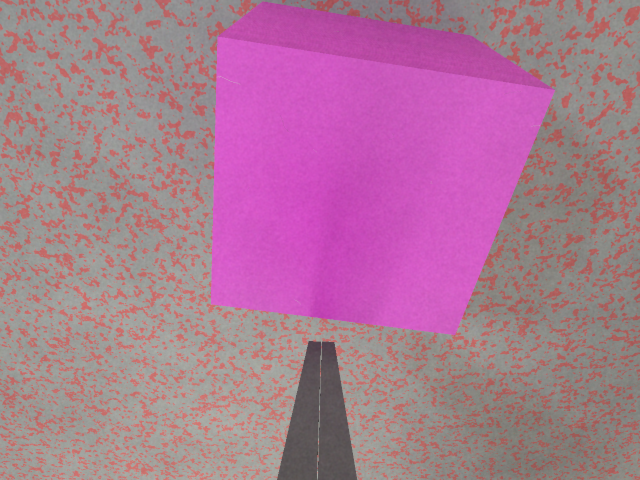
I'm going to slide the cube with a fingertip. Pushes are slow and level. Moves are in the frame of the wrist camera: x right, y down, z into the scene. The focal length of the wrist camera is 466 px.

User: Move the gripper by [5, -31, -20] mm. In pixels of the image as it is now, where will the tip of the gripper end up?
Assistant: [340, 262]

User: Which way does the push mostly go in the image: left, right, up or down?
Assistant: up

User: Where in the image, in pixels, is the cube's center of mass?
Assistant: [352, 157]

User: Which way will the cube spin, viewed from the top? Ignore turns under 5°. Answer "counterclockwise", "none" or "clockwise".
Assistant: none

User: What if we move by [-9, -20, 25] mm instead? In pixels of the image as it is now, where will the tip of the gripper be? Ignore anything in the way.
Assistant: [296, 286]

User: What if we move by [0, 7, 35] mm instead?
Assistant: [320, 353]

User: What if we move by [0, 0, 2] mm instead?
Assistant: [320, 357]

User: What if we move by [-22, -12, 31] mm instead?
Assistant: [263, 305]

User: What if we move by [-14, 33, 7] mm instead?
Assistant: [280, 453]

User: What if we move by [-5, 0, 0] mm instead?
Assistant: [304, 358]
